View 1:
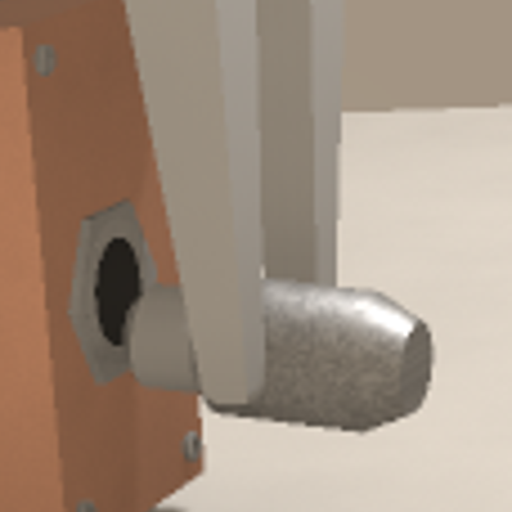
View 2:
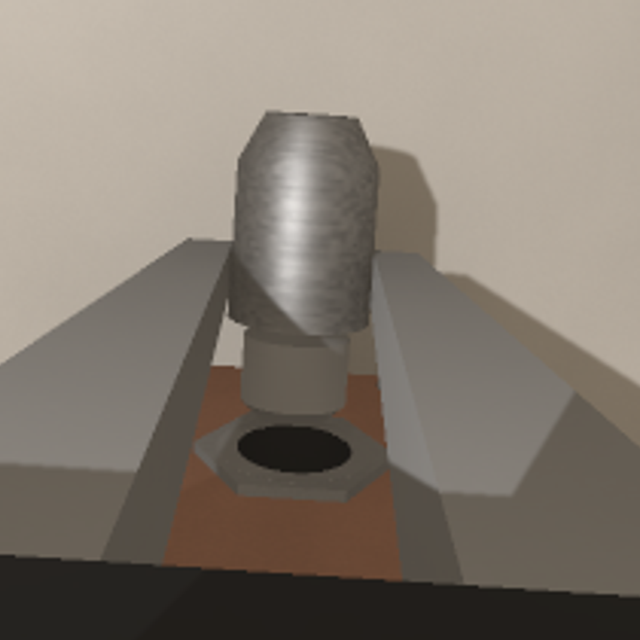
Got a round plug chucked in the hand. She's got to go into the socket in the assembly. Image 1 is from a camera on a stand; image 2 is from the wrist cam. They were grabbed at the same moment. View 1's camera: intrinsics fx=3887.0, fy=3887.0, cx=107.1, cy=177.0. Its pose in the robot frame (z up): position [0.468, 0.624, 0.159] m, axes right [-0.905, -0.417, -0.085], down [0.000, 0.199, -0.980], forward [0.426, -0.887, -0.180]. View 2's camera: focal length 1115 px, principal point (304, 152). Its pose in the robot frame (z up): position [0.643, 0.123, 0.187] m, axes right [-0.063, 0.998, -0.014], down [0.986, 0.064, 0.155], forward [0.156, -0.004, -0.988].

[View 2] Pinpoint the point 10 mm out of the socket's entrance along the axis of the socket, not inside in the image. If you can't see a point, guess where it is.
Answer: (298, 379)
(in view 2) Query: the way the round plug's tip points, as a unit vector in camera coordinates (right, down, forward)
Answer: [-0.07, 1.00, 0.06]
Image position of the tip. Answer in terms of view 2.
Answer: (291, 414)
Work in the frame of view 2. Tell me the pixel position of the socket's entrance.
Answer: (294, 448)
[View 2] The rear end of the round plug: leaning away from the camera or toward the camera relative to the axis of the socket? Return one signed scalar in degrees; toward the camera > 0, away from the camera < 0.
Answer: -5
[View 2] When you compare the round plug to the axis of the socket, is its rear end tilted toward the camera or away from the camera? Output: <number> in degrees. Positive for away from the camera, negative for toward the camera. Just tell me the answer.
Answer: 5
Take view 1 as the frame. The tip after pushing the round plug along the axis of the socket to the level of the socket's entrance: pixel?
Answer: (124, 333)
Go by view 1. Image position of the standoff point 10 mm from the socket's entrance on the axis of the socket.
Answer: (180, 292)
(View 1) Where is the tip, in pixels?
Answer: (138, 333)
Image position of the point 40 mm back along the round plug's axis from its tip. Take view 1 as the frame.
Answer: (394, 364)
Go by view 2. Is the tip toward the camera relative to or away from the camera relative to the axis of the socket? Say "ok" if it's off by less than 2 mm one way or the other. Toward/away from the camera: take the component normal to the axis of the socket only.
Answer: Away
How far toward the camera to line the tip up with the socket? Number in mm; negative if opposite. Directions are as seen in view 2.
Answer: 6.4
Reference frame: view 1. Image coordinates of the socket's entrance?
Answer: (118, 291)
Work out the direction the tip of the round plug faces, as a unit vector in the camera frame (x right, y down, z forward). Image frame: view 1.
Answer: [-0.91, -0.09, 0.41]
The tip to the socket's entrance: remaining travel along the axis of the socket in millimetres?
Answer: 2.3 mm
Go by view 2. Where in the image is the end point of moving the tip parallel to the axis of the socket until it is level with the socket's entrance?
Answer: (290, 429)
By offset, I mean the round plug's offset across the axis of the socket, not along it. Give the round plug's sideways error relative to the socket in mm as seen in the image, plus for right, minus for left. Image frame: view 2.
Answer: -0.7 mm
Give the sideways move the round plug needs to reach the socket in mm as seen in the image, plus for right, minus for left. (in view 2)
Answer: +0.7 mm
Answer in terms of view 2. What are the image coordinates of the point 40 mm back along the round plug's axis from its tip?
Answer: (310, 138)
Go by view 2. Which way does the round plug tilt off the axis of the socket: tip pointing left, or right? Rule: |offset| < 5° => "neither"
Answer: neither
